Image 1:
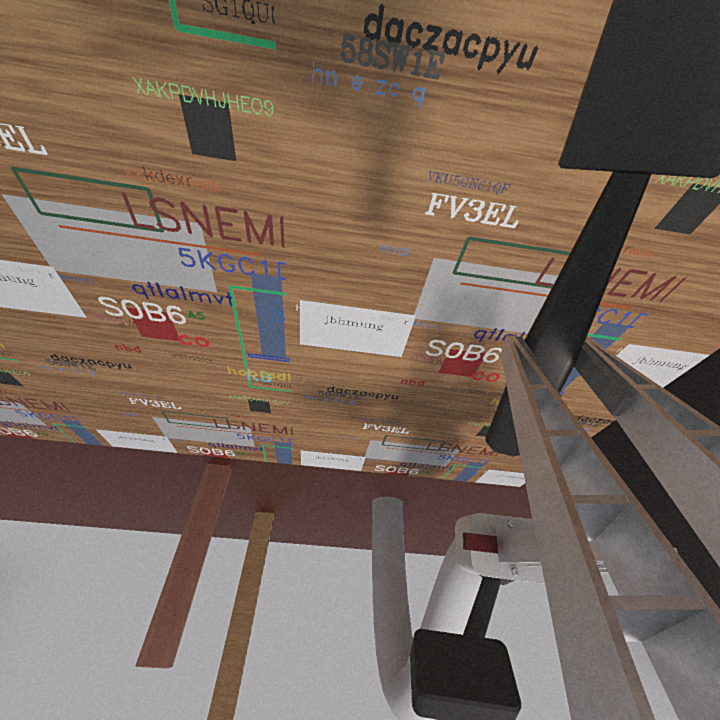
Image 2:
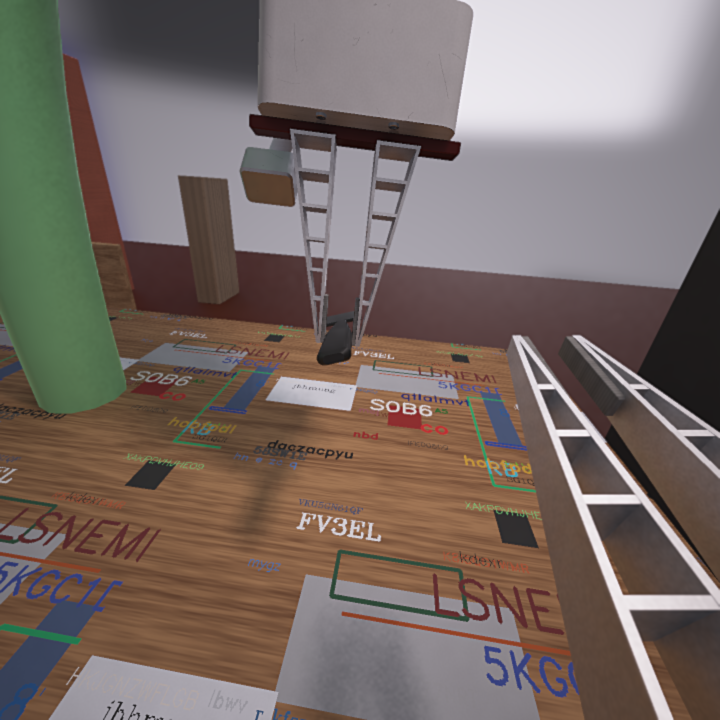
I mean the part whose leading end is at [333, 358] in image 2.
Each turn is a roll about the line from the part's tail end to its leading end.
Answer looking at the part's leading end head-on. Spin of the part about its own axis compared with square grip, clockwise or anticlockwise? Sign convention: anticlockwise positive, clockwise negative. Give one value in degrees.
18.1
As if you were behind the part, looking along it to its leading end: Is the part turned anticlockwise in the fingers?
No
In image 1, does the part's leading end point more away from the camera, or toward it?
Away
